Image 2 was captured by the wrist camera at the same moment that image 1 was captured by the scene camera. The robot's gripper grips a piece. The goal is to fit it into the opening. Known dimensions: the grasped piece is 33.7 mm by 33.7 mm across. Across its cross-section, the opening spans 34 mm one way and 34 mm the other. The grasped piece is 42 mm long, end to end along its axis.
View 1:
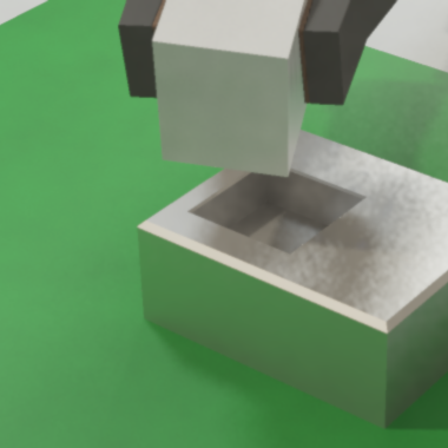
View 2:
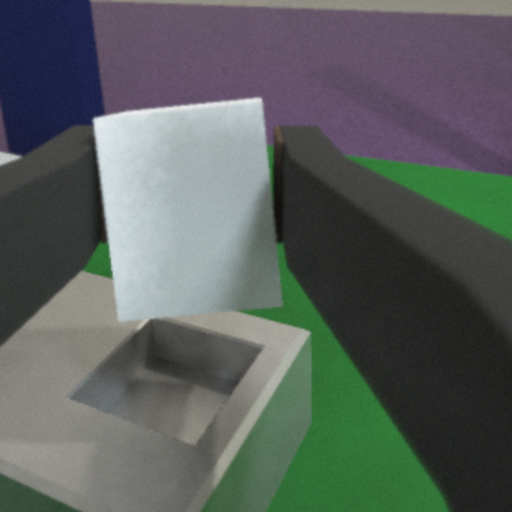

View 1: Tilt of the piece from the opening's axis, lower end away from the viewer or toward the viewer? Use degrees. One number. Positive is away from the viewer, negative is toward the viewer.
16
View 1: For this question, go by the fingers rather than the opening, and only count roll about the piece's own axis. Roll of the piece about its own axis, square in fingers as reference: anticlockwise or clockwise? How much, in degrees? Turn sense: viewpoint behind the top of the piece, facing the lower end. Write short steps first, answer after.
Across its lower end, its midline runs from (176, 115) to (299, 131)
Square in the fingers, that would run from (176, 116) to (299, 130)
So it's rolled about 1° clockwise
So: 1° clockwise
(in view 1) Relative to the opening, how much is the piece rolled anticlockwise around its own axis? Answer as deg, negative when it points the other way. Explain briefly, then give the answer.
Across its lower end, its midline runs from (176, 115) to (299, 131)
Matched to the opening, that would run from (189, 97) to (288, 150)
So it's rolled about 26° anticlockwise
So: 26
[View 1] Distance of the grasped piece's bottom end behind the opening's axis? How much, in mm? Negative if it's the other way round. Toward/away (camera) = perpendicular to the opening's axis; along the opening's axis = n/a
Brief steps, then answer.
View 1: lower end at (237, 123), opening at (277, 204)
View 2: lower end at (206, 287), opening at (169, 370)
Let g be the gap along the axis, d the offset away from view 1's camera, and s the offset to the right in view 1
s ≈ -10.2 mm
In view 1 it looks 21.8 mm out along the axis: 0.85 g + 0.53 d + 0.01 s = 21.8
In view 2 it looks 16.5 mm out along the axis: 0.77 g - 0.64 d - 0.02 s = 16.5
Solving: g = 23.8 mm, d = 3.2 mm
So: 3.2
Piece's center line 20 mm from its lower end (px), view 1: (236, 68)
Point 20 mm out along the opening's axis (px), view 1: (276, 140)
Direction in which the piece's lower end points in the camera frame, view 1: [0.00, 0.64, 0.77]
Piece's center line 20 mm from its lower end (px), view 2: (197, 202)
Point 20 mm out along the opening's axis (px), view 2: (162, 301)
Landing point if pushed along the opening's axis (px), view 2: (213, 371)
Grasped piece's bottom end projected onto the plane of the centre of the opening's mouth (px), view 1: (240, 199)
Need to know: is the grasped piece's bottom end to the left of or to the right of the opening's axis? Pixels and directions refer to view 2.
Right
